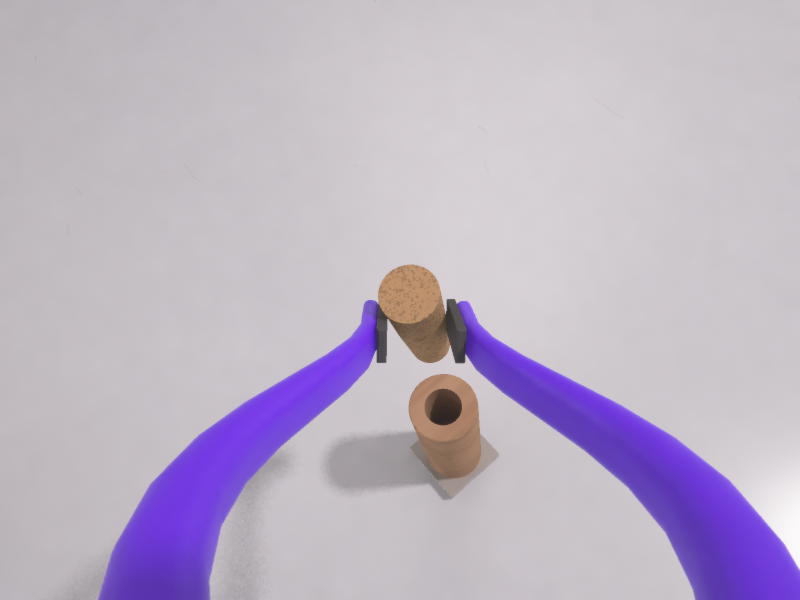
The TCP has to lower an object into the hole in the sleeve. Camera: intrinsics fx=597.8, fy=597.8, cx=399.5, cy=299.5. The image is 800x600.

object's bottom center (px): (430, 343)
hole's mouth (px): (443, 406)
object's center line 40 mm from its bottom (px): (410, 296)
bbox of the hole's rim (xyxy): [424, 388, 461, 425]
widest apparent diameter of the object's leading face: 39 px
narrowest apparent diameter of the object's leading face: 37 px
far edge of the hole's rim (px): (438, 389)
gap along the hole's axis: 47.5 mm
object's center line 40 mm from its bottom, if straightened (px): (414, 276)
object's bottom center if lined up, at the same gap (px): (431, 358)
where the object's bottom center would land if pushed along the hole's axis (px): (442, 394)
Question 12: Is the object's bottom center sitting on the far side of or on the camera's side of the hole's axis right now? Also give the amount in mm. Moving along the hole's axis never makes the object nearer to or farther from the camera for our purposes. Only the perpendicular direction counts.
far side, 4.3 mm
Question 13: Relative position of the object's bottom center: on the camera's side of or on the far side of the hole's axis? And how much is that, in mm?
far side, 4.3 mm
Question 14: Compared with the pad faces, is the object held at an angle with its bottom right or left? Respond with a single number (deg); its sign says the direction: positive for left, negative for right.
-10
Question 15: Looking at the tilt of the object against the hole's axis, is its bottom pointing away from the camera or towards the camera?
away
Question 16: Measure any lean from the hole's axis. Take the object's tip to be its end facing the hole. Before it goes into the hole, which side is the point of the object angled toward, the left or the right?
It's angled toward the right.
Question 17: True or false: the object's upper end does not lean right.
true
